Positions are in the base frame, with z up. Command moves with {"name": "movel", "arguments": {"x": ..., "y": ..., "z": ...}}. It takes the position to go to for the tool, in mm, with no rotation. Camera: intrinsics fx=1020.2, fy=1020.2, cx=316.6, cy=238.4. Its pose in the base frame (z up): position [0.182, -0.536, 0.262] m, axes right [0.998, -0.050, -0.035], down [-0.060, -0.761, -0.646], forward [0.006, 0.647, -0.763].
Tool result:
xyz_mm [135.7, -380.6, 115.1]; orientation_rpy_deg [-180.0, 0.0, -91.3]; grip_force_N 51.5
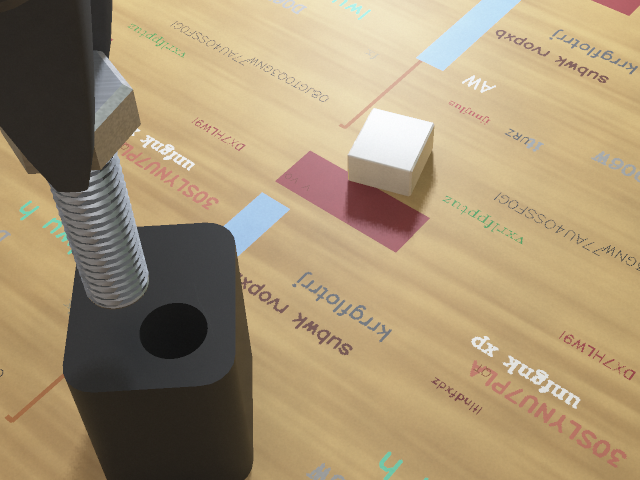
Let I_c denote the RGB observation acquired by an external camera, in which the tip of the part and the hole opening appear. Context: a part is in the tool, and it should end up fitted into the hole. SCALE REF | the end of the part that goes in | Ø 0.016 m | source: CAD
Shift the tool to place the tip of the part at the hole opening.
{"name": "movel", "arguments": {"x": 148.0, "y": -387.0, "z": 103.7}}
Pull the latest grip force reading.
51.5 N
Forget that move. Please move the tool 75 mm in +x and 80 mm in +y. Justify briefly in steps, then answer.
Now at [135.7, -380.6, 115.1]
Move by [75.0, 80.0, 0.0]
x: 135.7 + 75.0 = 210.7
y: -380.6 + 80.0 = -300.6
z: 115.1 + 0.0 = 115.1
Answer: {"name": "movel", "arguments": {"x": 210.7, "y": -300.6, "z": 115.1}}
